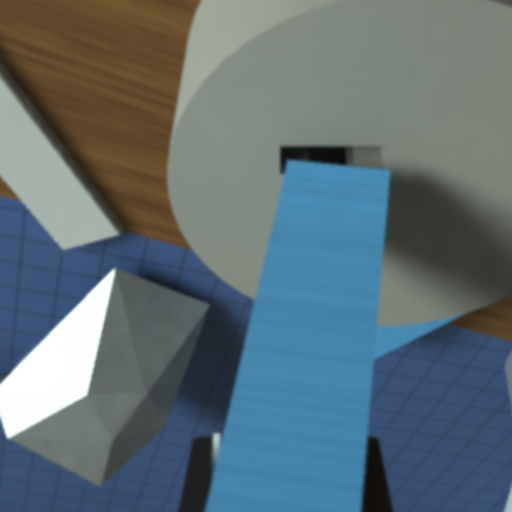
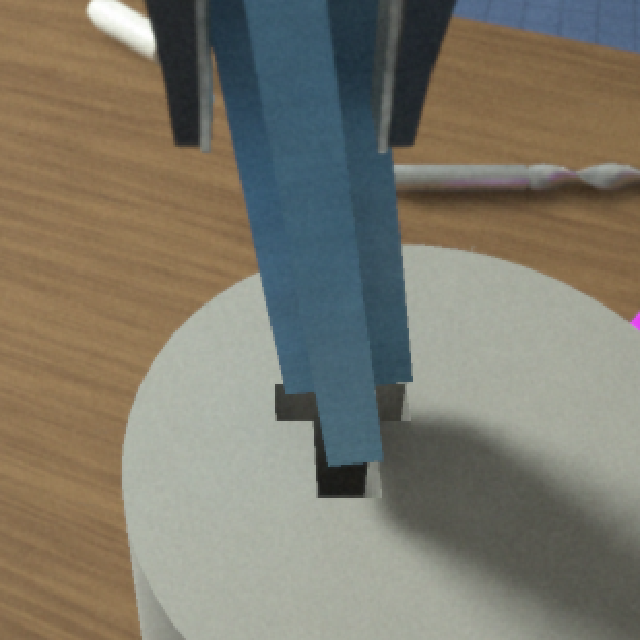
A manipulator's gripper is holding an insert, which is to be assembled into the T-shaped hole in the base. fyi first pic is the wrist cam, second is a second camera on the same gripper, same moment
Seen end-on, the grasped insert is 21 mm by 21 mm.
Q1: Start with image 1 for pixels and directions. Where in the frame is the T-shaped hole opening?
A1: [331, 185]
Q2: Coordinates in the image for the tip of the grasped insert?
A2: [336, 198]
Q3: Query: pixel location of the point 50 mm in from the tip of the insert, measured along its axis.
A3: [304, 404]
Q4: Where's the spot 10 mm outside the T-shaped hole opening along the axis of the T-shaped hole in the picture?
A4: [333, 217]
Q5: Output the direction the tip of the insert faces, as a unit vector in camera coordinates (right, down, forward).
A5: [0.16, -0.66, 0.73]
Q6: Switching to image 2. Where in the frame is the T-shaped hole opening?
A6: [344, 437]
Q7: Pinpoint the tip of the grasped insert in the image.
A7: [351, 413]
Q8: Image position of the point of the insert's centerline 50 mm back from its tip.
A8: [315, 172]
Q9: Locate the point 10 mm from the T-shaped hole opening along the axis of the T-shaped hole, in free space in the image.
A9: [348, 398]
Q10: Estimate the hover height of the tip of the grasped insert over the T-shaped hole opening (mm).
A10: 5.1 mm
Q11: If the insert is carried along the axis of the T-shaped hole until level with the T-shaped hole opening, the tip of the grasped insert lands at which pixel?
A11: [349, 433]
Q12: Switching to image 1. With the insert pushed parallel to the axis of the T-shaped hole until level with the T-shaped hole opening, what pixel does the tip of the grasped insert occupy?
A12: [335, 181]
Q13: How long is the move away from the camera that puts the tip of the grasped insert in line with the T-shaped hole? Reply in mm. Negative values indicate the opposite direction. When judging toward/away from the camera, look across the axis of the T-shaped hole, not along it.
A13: 0.9
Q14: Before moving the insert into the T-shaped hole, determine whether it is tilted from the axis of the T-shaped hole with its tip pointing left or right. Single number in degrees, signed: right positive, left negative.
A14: 8.9
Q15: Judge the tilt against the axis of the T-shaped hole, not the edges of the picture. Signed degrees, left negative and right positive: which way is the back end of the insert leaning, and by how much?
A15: -8.9°
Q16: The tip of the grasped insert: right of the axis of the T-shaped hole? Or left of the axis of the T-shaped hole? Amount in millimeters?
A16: Right, 1.0 mm
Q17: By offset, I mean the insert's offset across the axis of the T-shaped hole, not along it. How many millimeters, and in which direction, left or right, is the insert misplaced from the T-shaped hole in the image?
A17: 1.0 mm, right
